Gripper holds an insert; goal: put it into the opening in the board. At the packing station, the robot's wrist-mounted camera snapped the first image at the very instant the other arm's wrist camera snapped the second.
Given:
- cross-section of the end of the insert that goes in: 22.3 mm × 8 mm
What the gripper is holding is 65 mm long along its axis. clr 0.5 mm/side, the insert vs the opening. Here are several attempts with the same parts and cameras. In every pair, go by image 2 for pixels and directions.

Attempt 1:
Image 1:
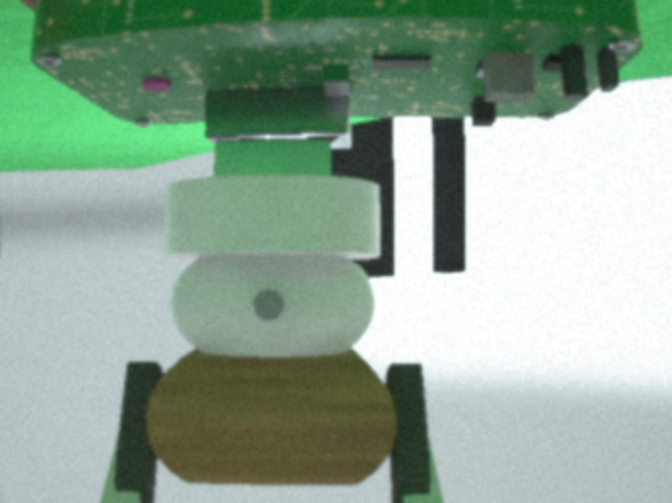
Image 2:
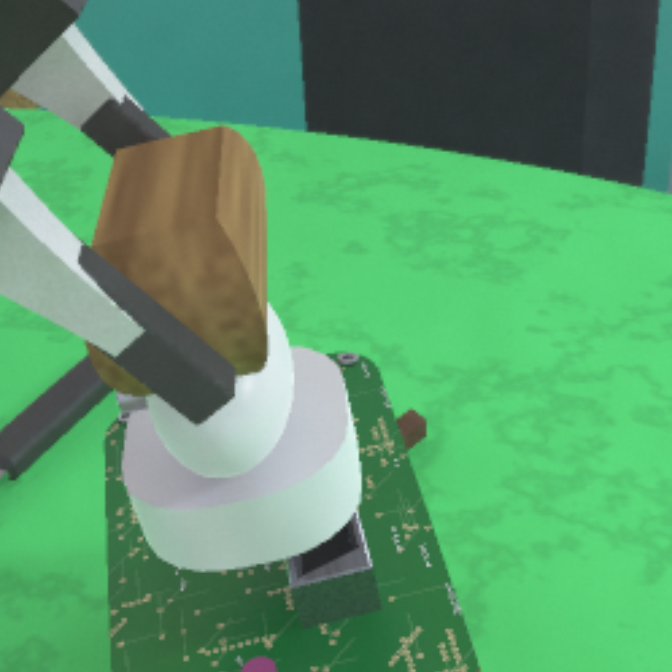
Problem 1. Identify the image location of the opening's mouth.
(318, 519)
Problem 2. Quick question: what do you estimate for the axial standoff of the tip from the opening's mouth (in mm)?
2.3 mm

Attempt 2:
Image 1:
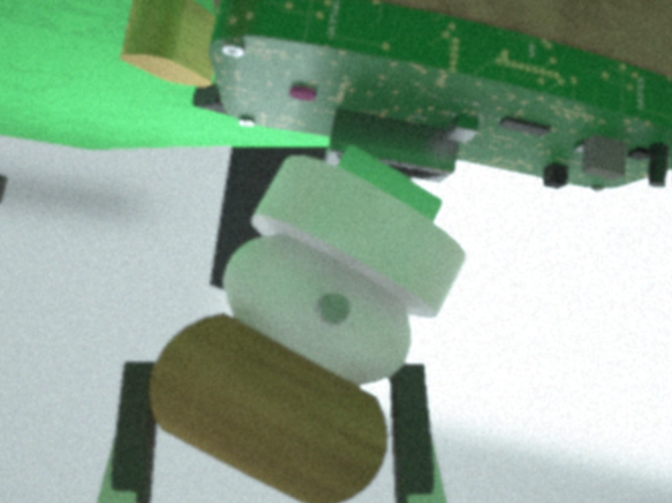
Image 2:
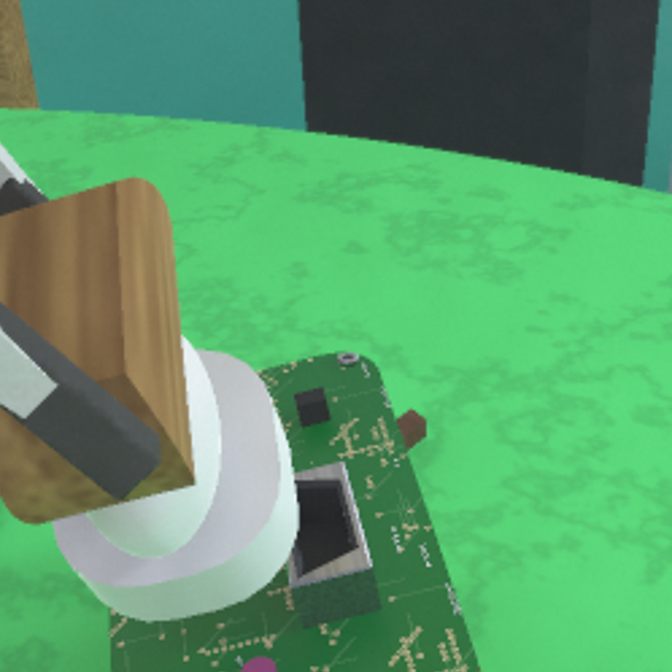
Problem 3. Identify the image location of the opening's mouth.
(318, 519)
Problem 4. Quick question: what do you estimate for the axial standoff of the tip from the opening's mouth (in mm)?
5.8 mm

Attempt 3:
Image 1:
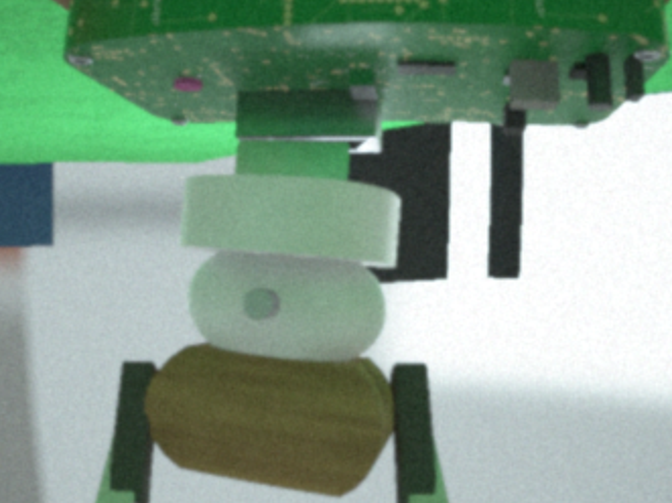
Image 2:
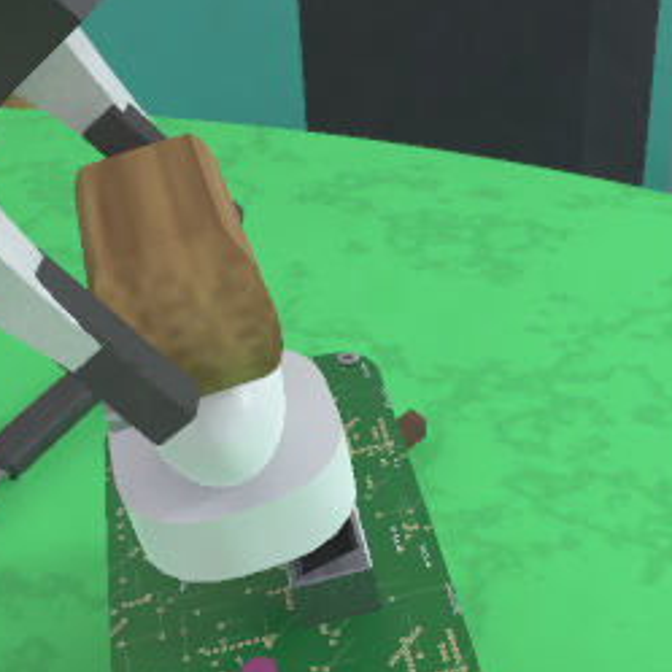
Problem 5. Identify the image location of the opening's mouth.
(318, 519)
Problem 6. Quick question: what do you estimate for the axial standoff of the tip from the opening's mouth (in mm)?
2.4 mm
